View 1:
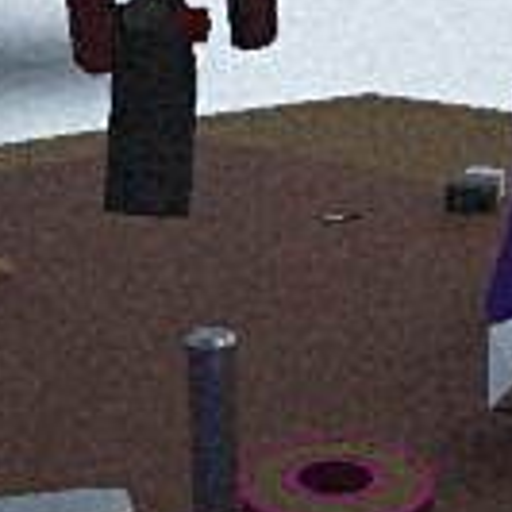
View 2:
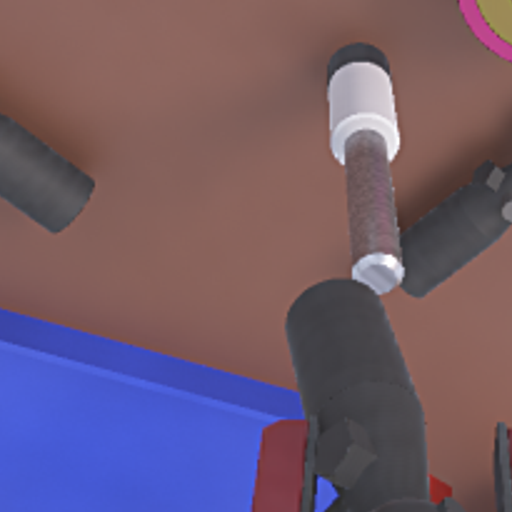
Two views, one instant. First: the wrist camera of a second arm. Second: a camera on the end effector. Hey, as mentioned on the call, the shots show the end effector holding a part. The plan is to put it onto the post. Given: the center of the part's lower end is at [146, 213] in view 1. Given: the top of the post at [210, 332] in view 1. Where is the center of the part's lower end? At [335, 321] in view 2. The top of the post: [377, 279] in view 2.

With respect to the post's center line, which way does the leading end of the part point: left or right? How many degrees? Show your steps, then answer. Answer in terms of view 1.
Leading end at [146, 213]
30 mm back along its center line: [157, 36]
If it were straight, that would be at [137, 35]
The difference has a component of 18.8 px right
At about 6.03 px/mm, that's 18.8 / 6.03 = 3.1 mm
Its tail end leans asin(3.1 / 30) = 6° that way, so its leading end points left
Answer: 6 degrees left
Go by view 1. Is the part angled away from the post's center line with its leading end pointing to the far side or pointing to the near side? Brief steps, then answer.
If it were straight, the part would be seen about 77° from end-on
It's seen about 86° from end-on
Its tail end leans 86 - 77 = 9° to the far side, so its leading end points to the near side
Answer: near side
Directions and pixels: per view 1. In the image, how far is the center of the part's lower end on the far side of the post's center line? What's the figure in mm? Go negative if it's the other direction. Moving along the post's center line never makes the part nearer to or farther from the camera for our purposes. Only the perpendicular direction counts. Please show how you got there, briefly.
View 1: leading end at [146, 213], post at [210, 332]
View 2: leading end at [335, 321], post at [377, 279]
Let g be the gap along the axis, d the offset away from view 1's camera, and s the offset to the right in view 1
s ≈ -10.0 mm
In view 1 it looks 20.4 mm out along the axis: 0.94 g + 0.33 d + 0.01 s = 20.4
In view 2 it looks 5.3 mm out along the axis: 0.65 g - 0.7 d + 0.3 s = 5.3
Solving: g = 19.6 mm, d = 6.3 mm
Answer: 6.3
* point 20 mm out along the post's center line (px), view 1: [206, 217]
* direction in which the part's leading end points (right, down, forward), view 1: [-0.06, 0.99, 0.11]
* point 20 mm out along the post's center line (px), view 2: [386, 367]
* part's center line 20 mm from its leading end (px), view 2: [362, 411]
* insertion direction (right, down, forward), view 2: [-0.05, -0.45, 0.89]
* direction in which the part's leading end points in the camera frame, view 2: [-0.19, -0.33, 0.92]
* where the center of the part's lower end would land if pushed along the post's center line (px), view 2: [331, 236]
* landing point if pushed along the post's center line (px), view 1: [152, 323]
